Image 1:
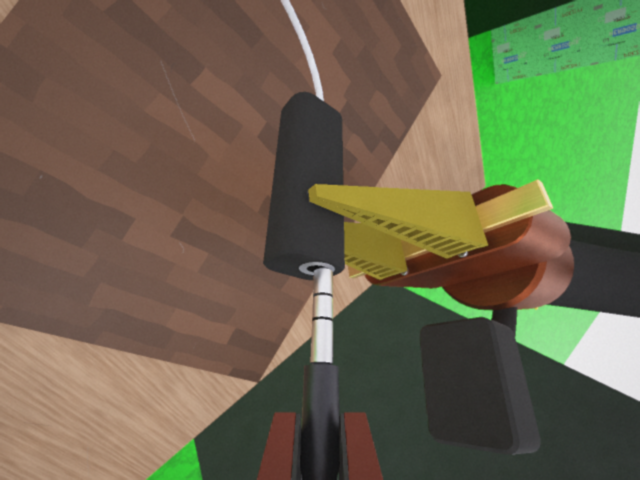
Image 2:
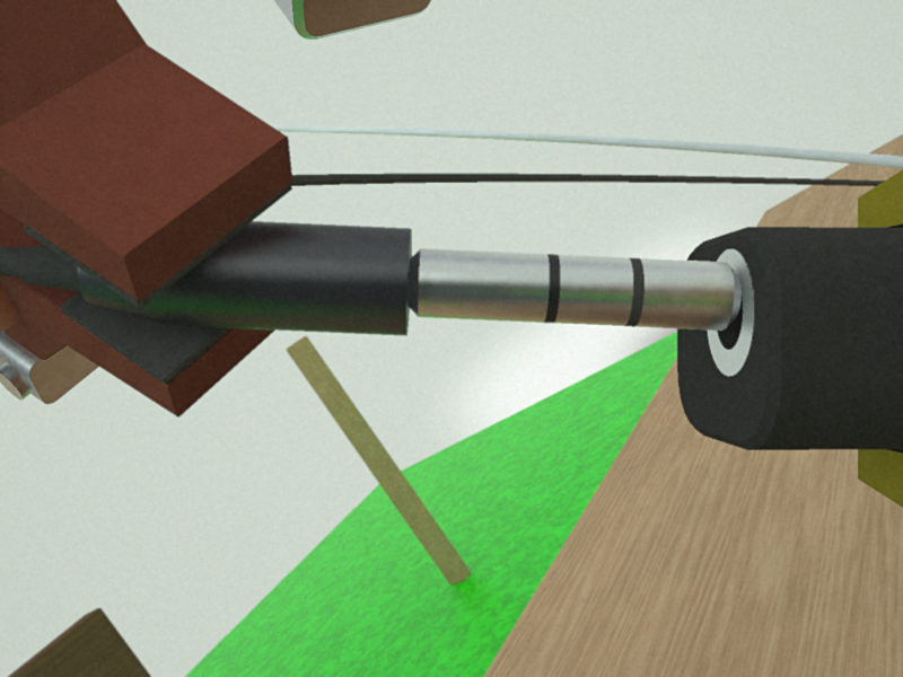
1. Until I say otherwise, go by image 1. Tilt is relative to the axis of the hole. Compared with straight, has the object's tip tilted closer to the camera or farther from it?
Farther from the camera.

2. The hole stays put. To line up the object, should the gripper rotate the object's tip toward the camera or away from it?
Rotate the tip 3° toward the camera.

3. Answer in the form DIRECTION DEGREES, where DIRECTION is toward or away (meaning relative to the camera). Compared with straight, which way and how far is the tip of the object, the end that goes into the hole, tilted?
away 3

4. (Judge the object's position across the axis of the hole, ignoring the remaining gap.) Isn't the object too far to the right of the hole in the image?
Yes
